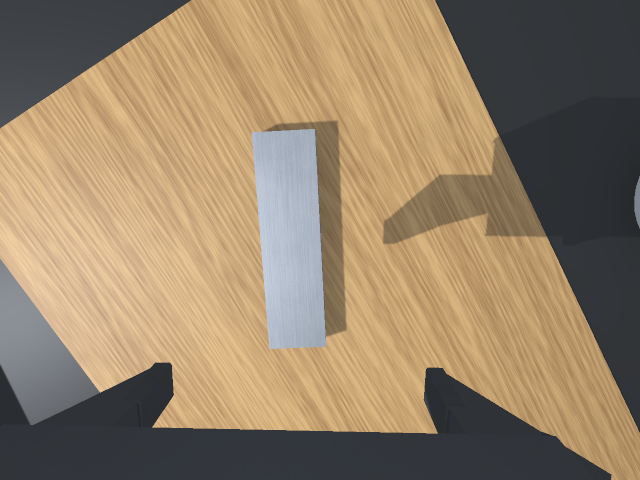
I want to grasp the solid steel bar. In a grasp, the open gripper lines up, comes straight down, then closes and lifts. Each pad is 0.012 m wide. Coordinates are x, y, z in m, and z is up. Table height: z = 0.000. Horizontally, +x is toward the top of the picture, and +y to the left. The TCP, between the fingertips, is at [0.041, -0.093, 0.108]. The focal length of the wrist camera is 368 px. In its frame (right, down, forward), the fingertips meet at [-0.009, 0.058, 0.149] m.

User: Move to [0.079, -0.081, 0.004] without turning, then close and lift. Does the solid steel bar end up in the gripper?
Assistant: Yes.

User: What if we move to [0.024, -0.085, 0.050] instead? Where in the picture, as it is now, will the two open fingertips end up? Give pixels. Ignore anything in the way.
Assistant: [201, 350] and [380, 353]

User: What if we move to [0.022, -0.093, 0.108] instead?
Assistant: [176, 420] and [422, 426]
